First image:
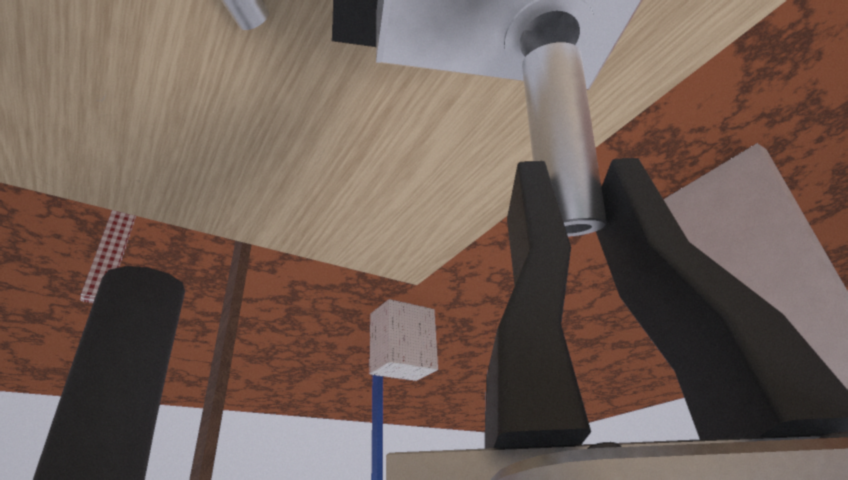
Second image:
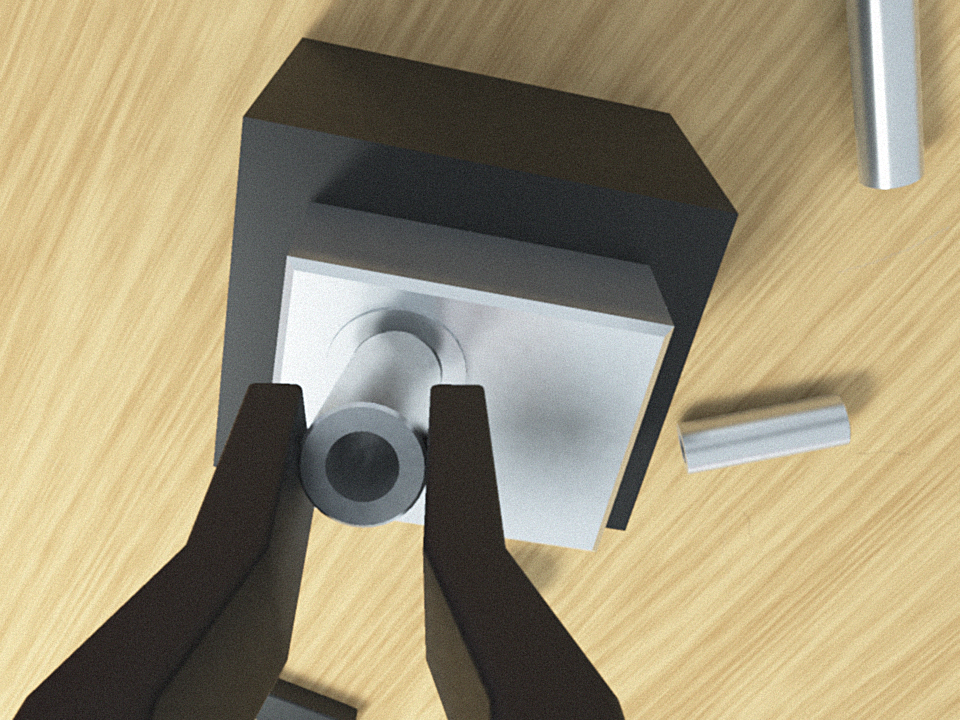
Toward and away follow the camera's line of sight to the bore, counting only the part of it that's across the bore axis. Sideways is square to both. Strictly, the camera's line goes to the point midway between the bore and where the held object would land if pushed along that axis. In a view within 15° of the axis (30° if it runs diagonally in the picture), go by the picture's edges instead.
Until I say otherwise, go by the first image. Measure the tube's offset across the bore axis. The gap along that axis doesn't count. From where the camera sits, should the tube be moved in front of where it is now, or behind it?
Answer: in front

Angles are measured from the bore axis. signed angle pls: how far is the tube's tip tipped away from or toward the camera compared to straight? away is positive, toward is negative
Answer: -16°

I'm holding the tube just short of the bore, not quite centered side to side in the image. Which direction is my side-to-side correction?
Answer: Rightward.

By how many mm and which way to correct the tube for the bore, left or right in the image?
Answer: 1.4 mm right

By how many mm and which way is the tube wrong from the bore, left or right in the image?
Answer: 1.4 mm left

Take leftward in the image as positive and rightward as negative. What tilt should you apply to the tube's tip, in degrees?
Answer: 7°

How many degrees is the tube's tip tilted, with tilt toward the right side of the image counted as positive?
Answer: 7°

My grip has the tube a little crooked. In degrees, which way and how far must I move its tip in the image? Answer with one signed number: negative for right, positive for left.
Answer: 7°
